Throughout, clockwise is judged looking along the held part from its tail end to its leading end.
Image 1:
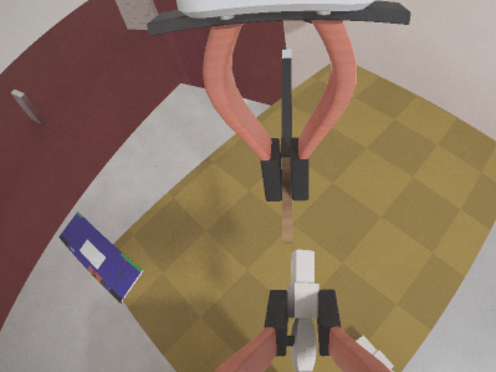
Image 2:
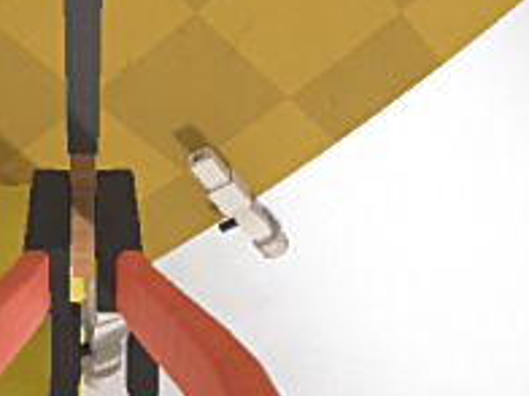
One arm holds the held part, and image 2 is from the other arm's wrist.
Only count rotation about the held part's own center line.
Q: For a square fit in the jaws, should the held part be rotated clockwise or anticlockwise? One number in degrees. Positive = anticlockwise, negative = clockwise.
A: +21.9
